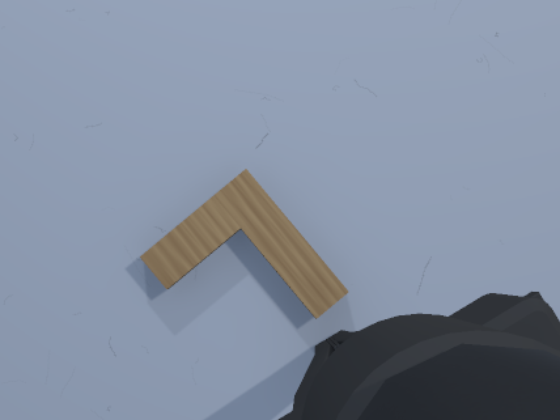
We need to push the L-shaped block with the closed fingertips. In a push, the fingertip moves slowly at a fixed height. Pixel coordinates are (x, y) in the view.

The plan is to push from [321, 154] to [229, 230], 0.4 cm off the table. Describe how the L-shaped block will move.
It slides, and turns counterclockwise by about 20° (seen from above).
